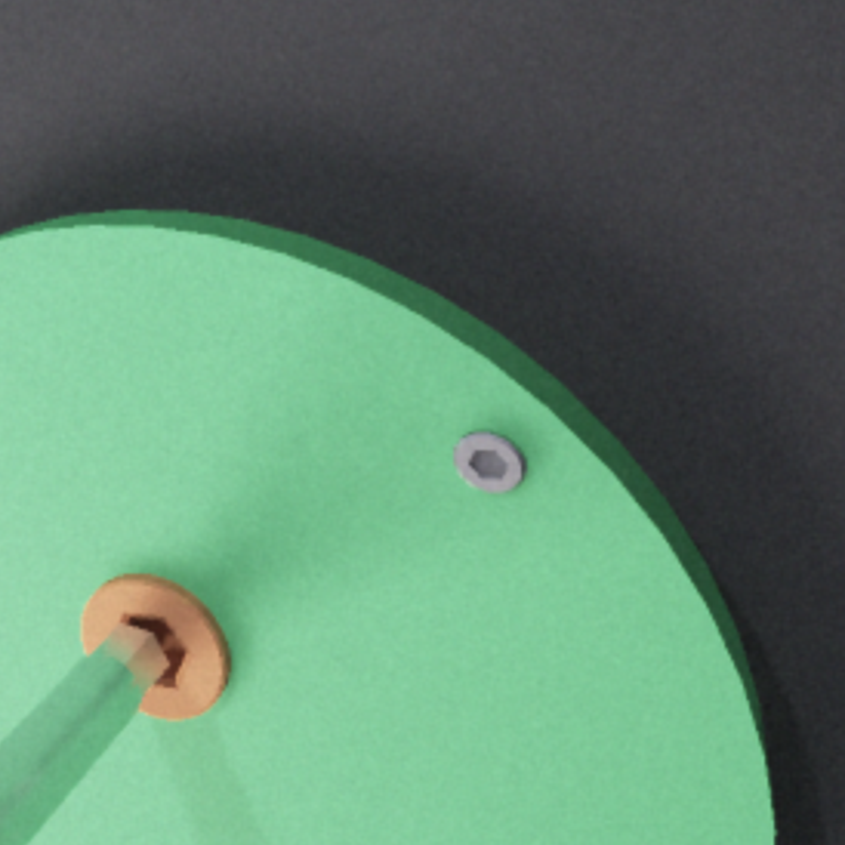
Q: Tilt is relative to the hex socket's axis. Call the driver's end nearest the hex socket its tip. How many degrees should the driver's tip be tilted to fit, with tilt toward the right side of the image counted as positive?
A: -3°
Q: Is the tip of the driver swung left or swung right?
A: It's swung right.
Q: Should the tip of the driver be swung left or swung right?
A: It should be swung left.
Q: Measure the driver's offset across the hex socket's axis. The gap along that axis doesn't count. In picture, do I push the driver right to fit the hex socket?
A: Yes
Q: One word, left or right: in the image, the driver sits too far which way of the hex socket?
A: left
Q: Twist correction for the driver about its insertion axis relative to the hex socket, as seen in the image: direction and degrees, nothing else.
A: counterclockwise 10°
